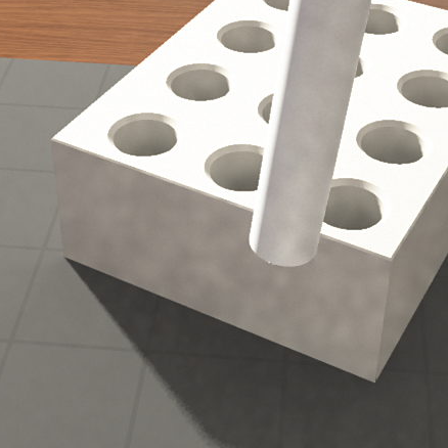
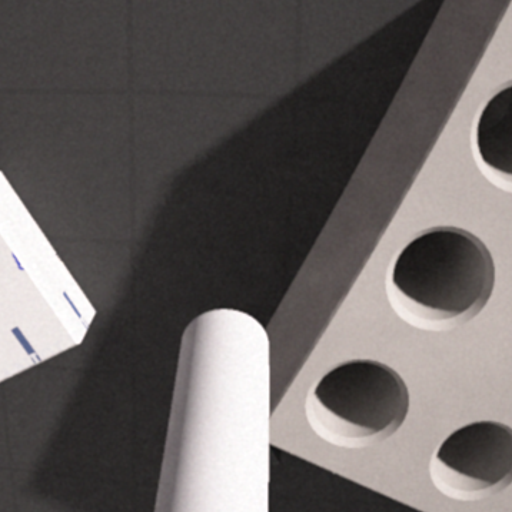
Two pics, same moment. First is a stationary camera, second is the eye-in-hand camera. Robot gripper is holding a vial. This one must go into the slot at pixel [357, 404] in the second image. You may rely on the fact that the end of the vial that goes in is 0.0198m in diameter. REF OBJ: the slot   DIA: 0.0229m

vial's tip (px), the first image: (282, 246)
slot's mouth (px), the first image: (349, 203)
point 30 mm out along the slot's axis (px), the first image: (357, 127)
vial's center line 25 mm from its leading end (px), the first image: (296, 177)
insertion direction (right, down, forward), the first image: [-0.01, 0.81, 0.59]
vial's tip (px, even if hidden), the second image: (225, 343)
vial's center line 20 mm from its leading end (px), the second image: (220, 398)
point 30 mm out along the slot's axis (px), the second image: (366, 479)
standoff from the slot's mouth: 10.1 mm
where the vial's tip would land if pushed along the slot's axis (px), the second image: (227, 323)
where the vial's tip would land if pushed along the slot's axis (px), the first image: (281, 271)
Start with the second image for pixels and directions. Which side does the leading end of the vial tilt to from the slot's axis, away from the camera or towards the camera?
towards
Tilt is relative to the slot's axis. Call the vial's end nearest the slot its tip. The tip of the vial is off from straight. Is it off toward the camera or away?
toward
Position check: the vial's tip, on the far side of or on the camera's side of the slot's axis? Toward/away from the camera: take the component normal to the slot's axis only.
camera's side
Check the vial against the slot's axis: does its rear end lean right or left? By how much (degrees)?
1 deg right
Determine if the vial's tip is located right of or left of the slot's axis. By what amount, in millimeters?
31.7 mm left
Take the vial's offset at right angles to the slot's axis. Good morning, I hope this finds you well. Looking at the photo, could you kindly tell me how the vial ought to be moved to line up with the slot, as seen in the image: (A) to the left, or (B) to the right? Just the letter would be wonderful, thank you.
B
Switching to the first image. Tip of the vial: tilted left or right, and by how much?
Left by 6°
